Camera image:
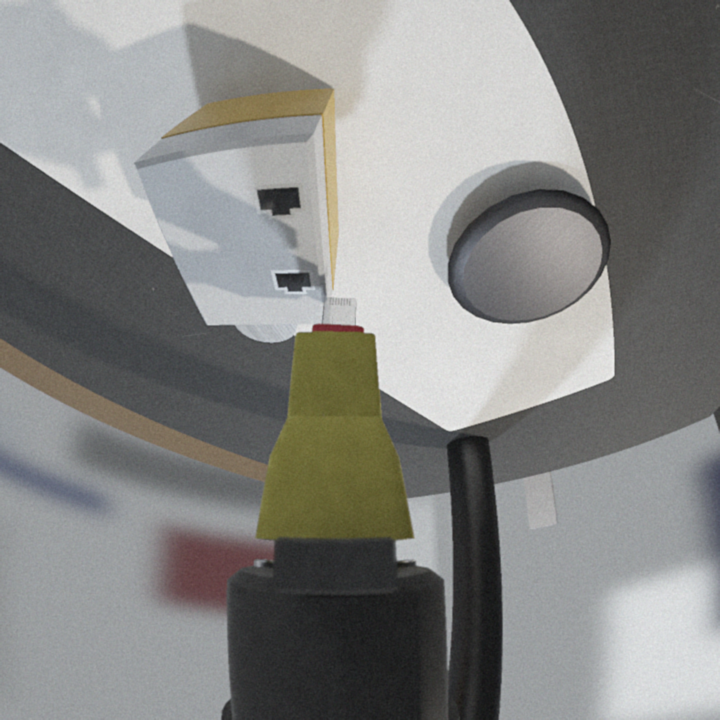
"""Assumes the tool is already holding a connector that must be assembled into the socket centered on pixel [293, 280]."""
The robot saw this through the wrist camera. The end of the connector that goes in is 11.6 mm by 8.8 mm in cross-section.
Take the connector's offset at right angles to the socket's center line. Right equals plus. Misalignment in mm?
17.9 mm
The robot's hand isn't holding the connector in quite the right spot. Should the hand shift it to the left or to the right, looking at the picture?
It should shift it to the left.
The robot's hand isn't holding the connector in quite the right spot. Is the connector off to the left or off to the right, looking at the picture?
It's off to the right.
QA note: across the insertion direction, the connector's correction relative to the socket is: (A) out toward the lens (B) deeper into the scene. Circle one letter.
A
